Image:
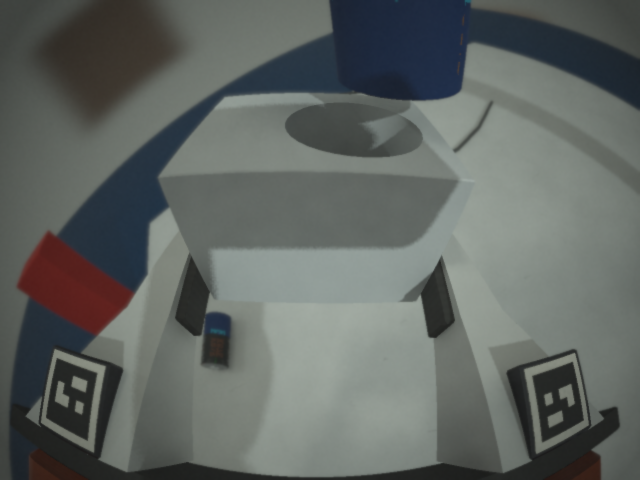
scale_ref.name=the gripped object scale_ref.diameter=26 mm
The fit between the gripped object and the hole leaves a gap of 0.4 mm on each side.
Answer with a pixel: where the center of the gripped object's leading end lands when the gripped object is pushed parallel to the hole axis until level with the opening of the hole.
(394, 114)
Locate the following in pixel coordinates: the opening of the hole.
(354, 123)
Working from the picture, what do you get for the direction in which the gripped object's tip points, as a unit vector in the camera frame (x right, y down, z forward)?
[0.11, 0.59, 0.80]
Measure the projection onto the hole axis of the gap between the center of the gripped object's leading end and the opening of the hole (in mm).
8.7
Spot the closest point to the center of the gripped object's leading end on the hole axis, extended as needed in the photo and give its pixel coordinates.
(358, 81)
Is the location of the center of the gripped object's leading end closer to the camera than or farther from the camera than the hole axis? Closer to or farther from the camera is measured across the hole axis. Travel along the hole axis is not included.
farther
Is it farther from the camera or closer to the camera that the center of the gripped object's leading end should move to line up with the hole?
closer
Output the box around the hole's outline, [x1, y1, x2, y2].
[284, 102, 422, 157]
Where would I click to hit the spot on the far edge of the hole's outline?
(360, 103)
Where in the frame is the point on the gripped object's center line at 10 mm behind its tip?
(400, 32)
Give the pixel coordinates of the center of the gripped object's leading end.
(399, 77)
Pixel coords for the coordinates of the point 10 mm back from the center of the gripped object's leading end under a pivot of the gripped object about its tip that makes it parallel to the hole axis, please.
(406, 33)
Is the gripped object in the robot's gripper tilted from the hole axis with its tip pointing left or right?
right
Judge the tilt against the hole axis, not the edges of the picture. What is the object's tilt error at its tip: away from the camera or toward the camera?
The tip is off by 7° away from the camera.
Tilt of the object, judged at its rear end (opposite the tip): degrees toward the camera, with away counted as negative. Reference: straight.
7°
